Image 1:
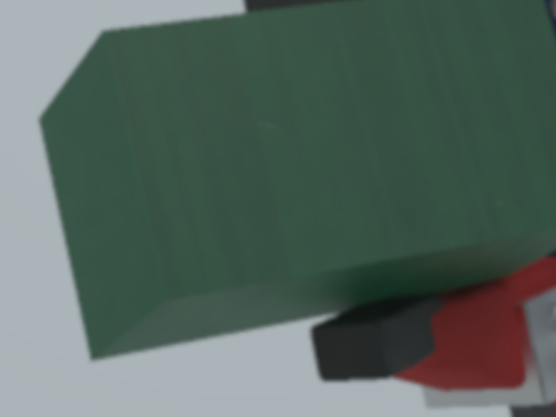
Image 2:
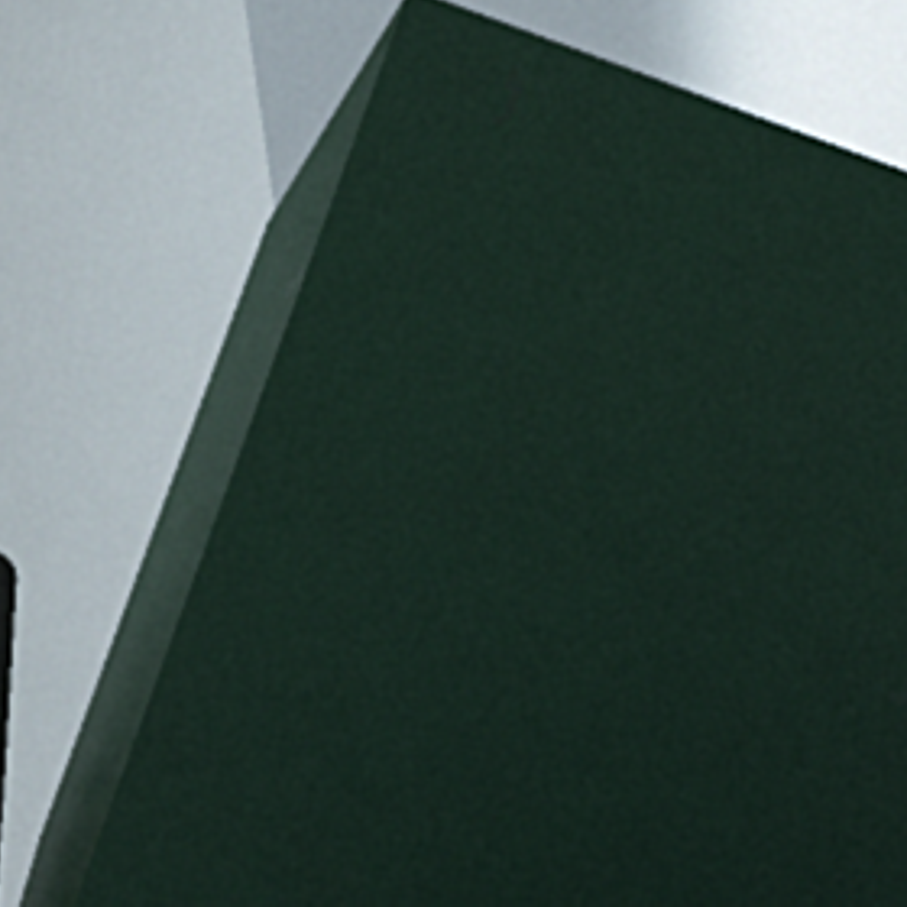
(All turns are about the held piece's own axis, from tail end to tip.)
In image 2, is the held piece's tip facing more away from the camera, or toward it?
Away
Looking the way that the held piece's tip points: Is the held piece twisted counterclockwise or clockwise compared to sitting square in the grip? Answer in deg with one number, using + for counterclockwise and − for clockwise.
-17
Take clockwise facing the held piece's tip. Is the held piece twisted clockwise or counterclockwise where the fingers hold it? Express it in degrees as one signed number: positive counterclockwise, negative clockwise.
17
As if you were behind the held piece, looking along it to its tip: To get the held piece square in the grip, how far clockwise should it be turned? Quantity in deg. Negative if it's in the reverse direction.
-17
